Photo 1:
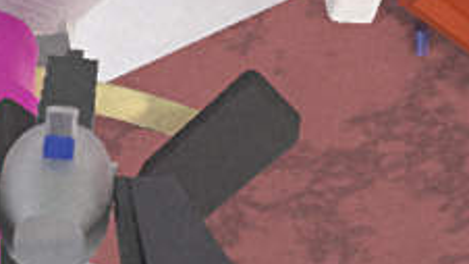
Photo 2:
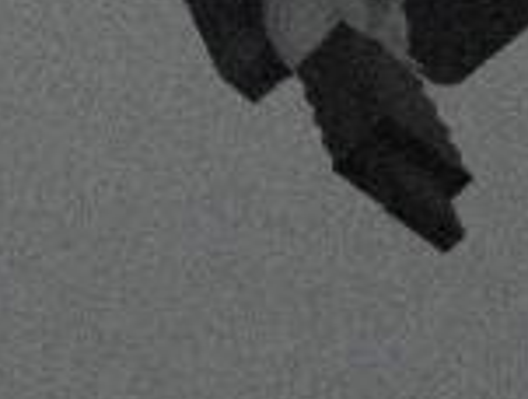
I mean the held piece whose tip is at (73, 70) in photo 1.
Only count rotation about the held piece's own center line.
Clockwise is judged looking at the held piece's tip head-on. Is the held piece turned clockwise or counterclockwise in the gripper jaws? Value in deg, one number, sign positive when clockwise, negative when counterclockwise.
-5
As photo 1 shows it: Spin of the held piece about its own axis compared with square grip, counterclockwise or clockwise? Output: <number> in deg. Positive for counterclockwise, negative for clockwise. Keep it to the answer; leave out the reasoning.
-5
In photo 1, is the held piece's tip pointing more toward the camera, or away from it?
away
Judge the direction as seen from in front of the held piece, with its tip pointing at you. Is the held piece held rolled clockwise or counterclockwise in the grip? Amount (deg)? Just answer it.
counterclockwise, 5°
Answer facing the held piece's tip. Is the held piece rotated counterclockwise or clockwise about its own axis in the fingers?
counterclockwise
